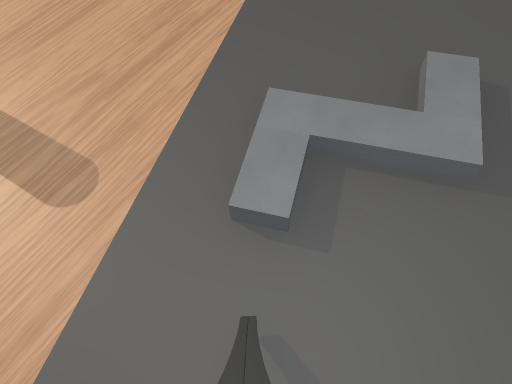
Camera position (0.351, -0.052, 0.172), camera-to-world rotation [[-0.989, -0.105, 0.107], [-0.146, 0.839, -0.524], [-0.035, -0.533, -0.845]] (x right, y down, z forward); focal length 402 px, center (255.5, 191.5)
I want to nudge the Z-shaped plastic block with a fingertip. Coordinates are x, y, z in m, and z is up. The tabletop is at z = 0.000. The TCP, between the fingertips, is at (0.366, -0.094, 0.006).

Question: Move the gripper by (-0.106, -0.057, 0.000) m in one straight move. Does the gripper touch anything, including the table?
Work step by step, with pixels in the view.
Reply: Path of the gripper's tip: (248, 319) to (499, 225)
Height above the table: 0.006 m to 0.006 m
Nothing is in the way.
Answer: No
